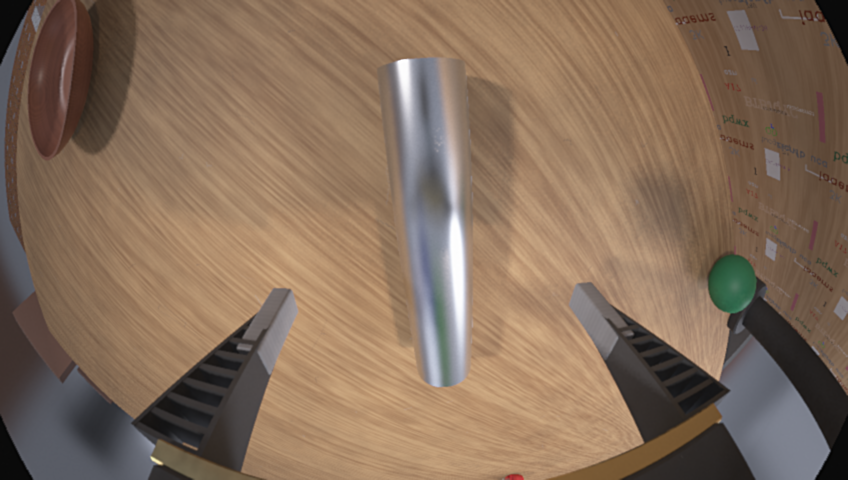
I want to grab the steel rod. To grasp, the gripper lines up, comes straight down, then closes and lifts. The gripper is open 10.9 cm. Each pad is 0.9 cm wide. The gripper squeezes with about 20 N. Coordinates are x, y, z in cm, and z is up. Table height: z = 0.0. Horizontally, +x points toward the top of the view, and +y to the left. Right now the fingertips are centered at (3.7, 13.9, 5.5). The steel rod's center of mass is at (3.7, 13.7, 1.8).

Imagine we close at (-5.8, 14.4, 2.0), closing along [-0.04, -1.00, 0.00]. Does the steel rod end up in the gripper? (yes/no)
no
